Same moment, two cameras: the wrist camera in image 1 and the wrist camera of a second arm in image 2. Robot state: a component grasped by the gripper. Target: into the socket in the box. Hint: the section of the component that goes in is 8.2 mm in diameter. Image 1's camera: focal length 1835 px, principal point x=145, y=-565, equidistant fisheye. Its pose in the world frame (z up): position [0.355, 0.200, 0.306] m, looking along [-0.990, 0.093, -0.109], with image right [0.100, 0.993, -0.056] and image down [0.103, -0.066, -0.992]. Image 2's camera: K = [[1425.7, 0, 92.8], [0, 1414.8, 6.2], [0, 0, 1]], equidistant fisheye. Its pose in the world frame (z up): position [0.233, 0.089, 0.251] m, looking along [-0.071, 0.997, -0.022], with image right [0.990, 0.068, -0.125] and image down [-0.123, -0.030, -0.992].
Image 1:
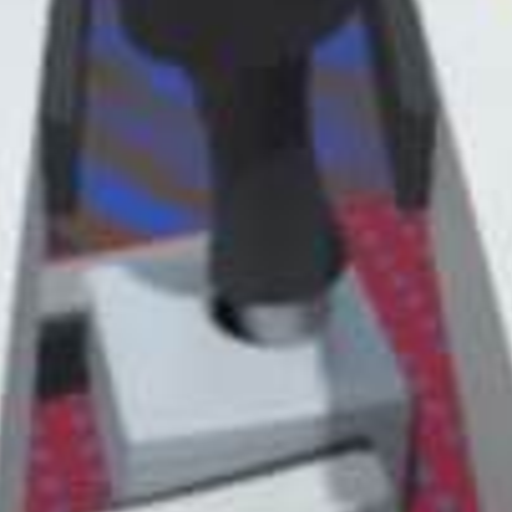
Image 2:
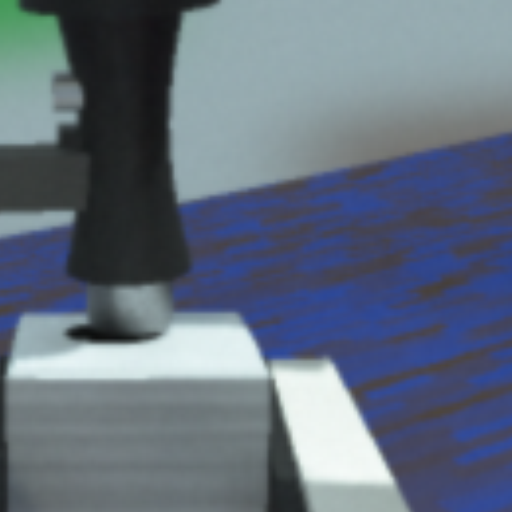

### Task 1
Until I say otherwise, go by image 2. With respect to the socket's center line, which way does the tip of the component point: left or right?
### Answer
right
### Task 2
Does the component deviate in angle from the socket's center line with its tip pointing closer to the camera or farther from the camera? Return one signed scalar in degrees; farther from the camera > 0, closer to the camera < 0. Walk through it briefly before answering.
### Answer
If it were straight, the component would be seen about 77° from end-on
It's seen about 70° from end-on
Its rear end leans 77 - 70 = 7° closer to the camera, so its tip points farther from the camera
=> 7
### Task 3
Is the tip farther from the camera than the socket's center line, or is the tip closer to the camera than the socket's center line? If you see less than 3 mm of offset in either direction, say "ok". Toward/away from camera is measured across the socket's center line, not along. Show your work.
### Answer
Image 2: tip at x=130, y=322, socket at x=113, y=332
Image 1: tip at x=285, y=313, socket at x=264, y=309
Let g be the gap along the axis, d the offset away from image 2's camera, and s the offset to the right in image 2
s ≈ 1.7 mm
In image 2 it looks 1.0 mm out along the axis: 0.97 g + 0.23 d = 1.0
In image 1 it looks 1.8 mm across the axis (right is positive): 0.98 d + 0.22 s = 1.8
Solving: g = 0.7 mm, d = 1.5 mm
=> ok
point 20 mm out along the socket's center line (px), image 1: x=268, y=119
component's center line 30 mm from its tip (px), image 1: x=241, y=14
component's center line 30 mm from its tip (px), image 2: x=119, y=11
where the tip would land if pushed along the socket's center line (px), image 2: x=130, y=329
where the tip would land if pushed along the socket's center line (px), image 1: x=285, y=319
